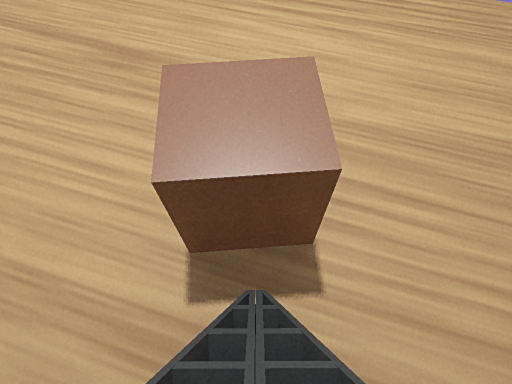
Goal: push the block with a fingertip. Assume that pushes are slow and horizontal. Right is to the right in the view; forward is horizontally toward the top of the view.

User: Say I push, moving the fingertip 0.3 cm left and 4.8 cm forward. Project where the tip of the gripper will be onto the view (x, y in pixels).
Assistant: (247, 185)

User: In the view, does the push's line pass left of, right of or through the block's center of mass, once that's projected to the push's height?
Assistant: Through it

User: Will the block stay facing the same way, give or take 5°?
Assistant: Yes.
